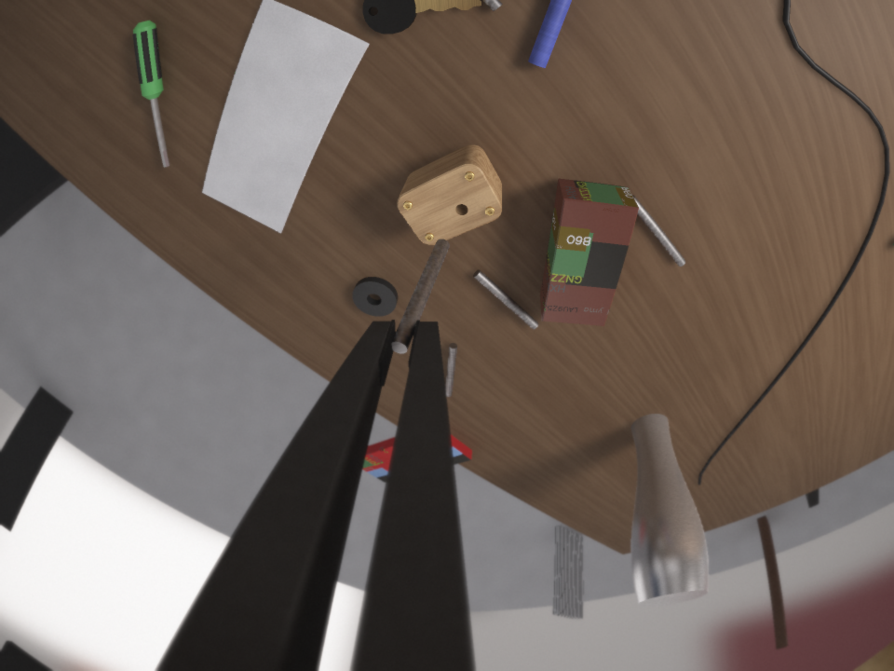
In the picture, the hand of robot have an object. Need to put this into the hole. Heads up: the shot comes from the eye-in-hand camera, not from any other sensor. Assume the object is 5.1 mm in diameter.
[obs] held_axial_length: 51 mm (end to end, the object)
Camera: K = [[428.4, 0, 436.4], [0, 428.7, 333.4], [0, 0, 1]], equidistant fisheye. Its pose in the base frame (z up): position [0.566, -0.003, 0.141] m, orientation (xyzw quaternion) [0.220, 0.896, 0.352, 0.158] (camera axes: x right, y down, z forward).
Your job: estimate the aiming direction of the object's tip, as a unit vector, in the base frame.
[-0.14, 0.02, -0.99]
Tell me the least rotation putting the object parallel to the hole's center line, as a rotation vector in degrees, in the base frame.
[-1, -8, 0]
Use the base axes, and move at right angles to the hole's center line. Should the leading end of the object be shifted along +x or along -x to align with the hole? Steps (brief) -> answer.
Move right ≈ 4.7 mm, along [-0.78, 0.63, 0.00]
Move farther from the camera ≈ 1.5 mm, along [0.63, 0.78, 0.00]
x: 4.7 × -0.78 + 1.5 × 0.63 = -2.7 mm
Answer: -x
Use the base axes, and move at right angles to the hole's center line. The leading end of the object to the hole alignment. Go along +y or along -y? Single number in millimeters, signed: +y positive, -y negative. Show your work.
Move right ≈ 4.7 mm, along [-0.78, 0.63, 0.00]
Move farther from the camera ≈ 1.5 mm, along [0.63, 0.78, 0.00]
y: 4.7 × 0.63 + 1.5 × 0.78 = 4.1 mm
Answer: +4.1
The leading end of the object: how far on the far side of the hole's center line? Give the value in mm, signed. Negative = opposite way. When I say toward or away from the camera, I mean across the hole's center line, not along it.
-1.5
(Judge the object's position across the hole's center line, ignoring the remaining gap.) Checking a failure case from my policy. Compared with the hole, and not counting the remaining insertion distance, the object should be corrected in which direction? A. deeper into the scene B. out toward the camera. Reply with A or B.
A
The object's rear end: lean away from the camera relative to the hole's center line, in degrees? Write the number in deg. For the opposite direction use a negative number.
+4
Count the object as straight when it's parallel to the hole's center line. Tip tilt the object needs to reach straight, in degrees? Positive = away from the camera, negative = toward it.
+4°
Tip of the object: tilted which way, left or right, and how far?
7° to the right
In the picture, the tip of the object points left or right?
right
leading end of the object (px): (442,244)
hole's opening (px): (461,209)
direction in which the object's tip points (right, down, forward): [0.26, -0.72, 0.64]
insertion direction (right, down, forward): [0.13, -0.70, 0.70]
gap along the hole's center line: 31.9 mm
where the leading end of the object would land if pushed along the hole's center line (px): (451,204)
